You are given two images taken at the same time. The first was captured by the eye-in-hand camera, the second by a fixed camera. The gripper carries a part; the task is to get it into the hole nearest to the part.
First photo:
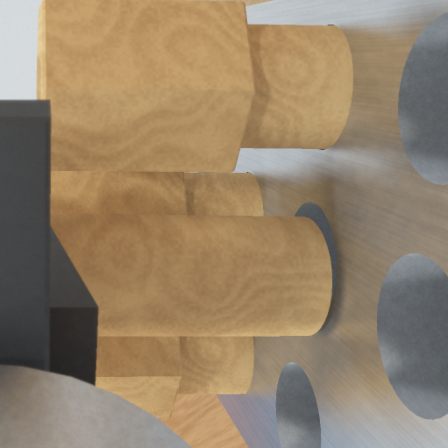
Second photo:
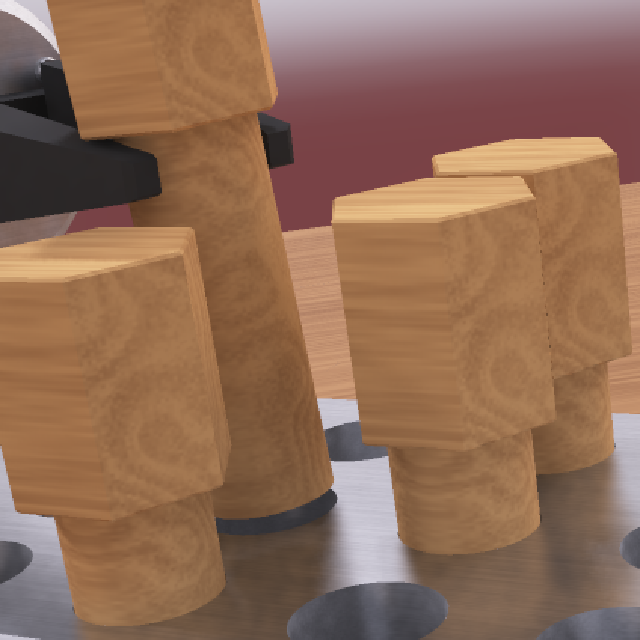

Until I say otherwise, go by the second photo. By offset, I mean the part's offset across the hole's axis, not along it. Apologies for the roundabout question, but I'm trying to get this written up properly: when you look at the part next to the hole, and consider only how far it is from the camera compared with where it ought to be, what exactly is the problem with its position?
It's too far from the camera
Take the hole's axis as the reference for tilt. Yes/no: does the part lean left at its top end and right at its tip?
yes
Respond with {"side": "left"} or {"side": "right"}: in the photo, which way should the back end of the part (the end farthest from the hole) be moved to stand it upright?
{"side": "right"}
